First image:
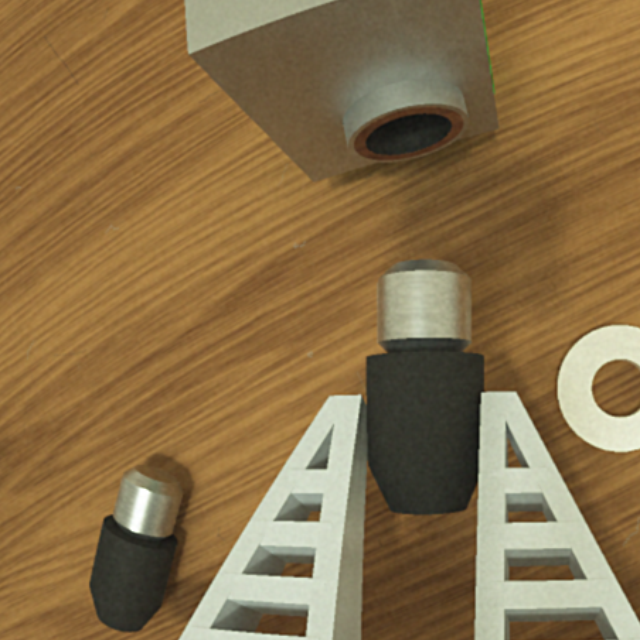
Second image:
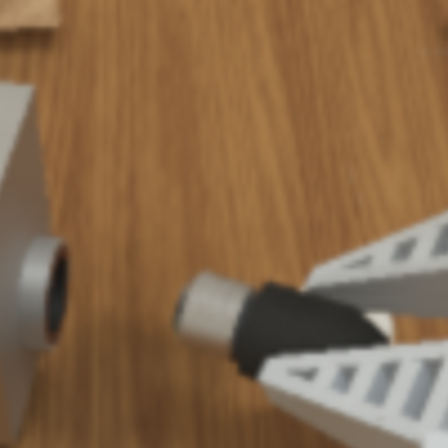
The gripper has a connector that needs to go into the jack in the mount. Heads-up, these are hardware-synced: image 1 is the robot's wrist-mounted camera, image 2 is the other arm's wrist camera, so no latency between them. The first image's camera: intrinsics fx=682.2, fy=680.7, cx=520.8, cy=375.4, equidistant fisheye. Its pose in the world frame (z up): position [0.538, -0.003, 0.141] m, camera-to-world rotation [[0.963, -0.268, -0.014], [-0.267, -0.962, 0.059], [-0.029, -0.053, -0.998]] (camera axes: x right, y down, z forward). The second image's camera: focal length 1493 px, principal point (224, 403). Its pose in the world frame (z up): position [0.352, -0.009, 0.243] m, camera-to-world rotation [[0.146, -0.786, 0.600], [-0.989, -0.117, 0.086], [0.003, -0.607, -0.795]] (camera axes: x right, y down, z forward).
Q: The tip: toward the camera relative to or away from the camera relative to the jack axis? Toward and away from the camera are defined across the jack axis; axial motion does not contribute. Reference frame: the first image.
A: Toward
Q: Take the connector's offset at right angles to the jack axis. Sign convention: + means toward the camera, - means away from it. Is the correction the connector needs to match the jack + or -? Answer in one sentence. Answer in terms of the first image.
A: The correction is -.
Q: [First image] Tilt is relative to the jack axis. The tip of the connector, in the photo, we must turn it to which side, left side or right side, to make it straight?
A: left
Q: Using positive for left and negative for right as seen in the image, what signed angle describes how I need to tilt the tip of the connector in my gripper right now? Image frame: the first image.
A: 13°
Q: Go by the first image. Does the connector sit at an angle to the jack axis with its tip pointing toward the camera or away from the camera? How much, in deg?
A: 1 deg toward
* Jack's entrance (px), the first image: (408, 135)
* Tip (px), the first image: (424, 266)
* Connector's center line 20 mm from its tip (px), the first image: (425, 396)
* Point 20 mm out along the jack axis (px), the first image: (435, 243)
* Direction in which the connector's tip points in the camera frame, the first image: [-0.02, -1.00, 0.06]
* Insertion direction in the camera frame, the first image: [-0.25, -0.97, 0.06]
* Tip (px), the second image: (184, 305)
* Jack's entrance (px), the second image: (57, 295)
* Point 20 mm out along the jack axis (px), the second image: (163, 308)
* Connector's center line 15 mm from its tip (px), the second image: (261, 330)
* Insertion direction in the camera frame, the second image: [-0.99, -0.13, 0.09]
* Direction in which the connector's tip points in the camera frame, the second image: [-0.92, -0.30, 0.23]
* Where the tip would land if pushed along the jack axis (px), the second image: (53, 289)
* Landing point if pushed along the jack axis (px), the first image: (391, 129)
